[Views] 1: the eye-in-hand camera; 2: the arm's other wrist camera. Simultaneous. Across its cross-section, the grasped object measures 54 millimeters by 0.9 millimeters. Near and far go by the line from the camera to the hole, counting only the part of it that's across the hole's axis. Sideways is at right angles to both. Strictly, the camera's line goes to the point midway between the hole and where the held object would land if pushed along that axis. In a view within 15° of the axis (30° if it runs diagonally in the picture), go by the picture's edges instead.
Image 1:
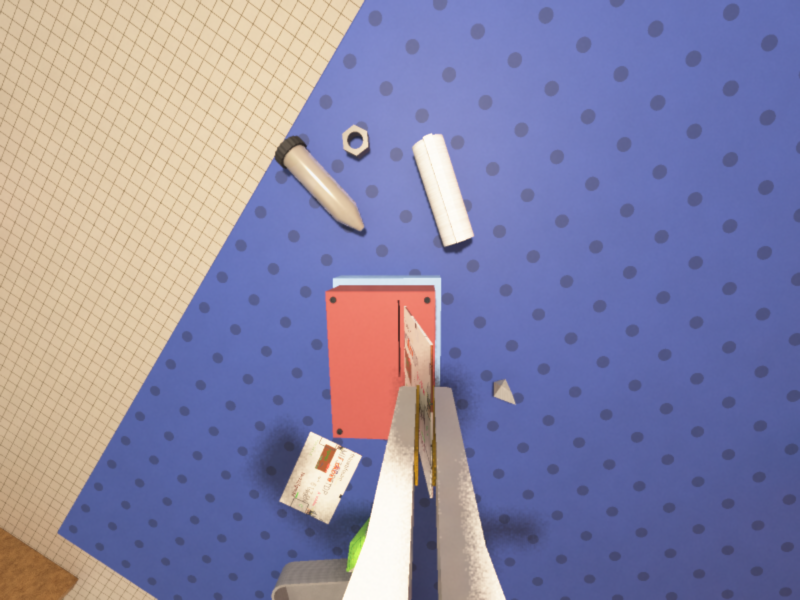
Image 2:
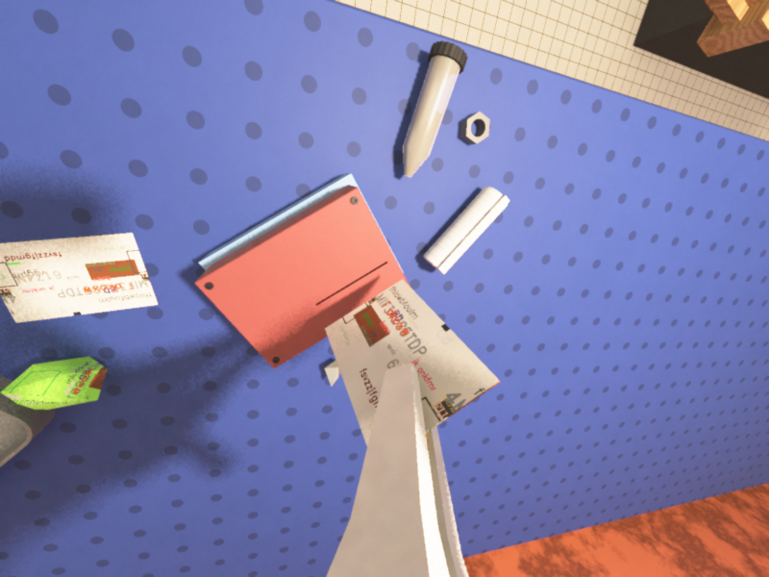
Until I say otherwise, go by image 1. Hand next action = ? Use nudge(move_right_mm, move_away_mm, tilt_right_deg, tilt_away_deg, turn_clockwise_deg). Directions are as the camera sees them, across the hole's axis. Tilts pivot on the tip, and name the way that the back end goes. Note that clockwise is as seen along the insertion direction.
nudge(-5.3, 2.2, -9, 5, 0)
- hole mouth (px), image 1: (399, 339)
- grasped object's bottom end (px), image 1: (405, 349)
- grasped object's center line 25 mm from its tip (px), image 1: (410, 363)
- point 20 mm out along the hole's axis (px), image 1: (396, 349)
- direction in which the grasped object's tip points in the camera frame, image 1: [-0.09, -0.13, 0.99]
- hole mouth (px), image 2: (351, 283)
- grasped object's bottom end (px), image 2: (364, 303)
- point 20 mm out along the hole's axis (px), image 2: (357, 294)
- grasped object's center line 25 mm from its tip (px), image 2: (379, 327)
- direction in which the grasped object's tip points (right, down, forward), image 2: [-0.36, -0.46, 0.81]
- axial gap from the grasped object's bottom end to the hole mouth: 24 mm
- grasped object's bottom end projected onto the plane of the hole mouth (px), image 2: (357, 289)
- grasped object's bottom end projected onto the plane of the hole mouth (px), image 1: (407, 338)
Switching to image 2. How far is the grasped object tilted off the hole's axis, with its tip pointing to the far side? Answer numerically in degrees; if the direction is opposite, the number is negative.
-9
